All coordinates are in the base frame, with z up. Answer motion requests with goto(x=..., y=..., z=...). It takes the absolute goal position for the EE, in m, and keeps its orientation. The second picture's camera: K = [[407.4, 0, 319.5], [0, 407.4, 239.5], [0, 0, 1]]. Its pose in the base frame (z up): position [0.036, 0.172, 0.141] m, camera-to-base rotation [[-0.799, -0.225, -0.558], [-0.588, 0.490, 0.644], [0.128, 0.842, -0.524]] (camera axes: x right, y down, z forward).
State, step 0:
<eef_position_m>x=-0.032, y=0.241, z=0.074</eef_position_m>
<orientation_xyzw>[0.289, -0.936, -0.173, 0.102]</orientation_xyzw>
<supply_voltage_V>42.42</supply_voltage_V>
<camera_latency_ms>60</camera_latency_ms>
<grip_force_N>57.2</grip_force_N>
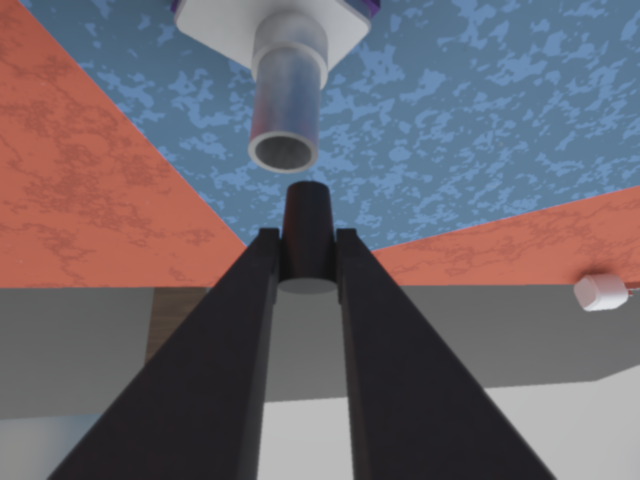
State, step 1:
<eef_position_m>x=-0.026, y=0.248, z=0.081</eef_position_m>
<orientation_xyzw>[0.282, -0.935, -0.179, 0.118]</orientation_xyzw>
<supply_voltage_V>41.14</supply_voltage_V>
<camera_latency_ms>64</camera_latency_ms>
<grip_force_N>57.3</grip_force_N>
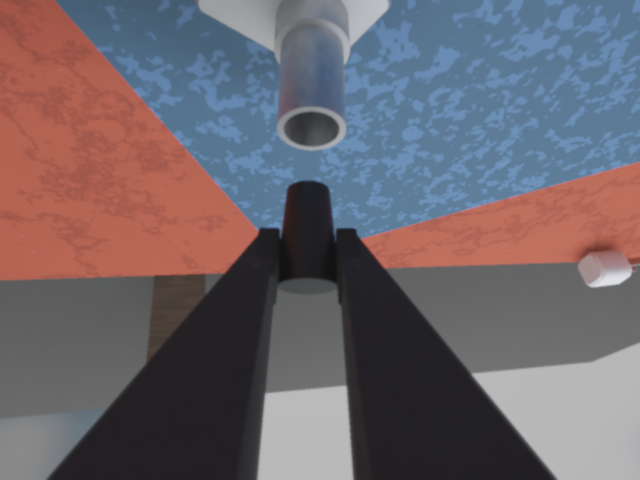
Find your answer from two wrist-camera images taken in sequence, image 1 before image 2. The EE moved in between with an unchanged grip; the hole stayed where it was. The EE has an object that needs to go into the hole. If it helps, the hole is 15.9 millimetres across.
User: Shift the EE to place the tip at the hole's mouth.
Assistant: goto(x=-0.021, y=0.237, z=0.069)
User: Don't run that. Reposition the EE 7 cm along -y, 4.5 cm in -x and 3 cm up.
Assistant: goto(x=-0.071, y=0.178, z=0.111)
